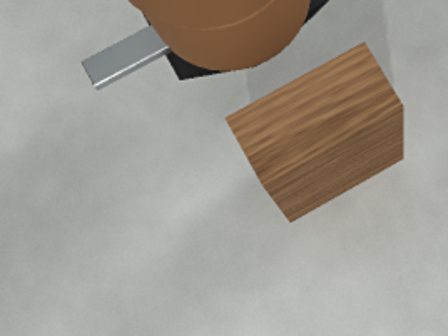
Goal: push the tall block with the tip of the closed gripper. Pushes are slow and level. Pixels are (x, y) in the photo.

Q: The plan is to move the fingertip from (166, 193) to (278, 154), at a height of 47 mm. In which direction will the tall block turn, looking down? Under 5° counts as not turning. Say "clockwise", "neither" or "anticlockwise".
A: neither
